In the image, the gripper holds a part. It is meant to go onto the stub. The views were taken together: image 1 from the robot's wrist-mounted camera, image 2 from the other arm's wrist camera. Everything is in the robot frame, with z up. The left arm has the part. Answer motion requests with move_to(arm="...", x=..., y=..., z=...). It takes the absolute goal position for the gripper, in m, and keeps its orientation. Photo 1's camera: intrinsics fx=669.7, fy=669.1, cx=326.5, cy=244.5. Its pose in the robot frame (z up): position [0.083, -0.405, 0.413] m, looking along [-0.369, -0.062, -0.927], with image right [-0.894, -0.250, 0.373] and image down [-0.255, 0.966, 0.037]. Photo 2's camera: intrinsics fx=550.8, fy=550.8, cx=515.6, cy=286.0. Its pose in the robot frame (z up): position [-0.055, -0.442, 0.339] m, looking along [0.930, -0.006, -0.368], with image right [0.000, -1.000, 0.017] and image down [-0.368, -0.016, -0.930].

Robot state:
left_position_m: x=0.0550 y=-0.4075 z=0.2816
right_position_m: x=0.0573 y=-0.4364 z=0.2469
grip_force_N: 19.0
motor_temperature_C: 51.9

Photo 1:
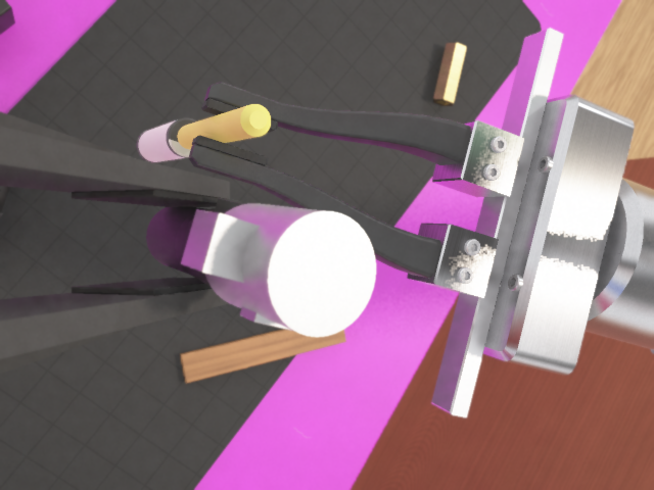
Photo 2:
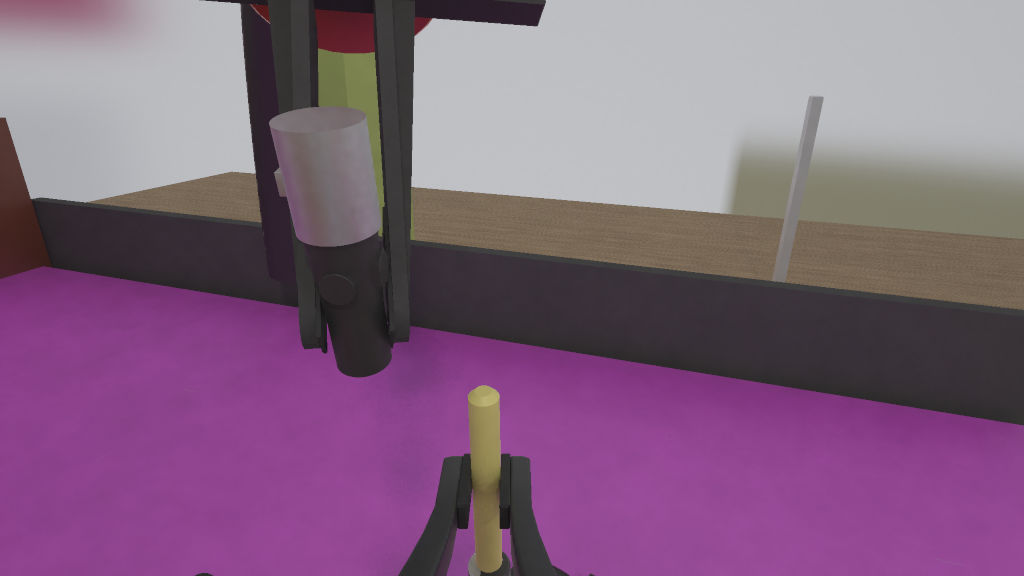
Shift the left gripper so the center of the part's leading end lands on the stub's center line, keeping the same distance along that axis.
move_to(arm="left", x=0.0445, y=-0.4361, z=0.2811)

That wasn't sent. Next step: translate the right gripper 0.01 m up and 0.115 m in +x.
move_to(arm="right", x=0.1723, y=-0.4364, z=0.2569)
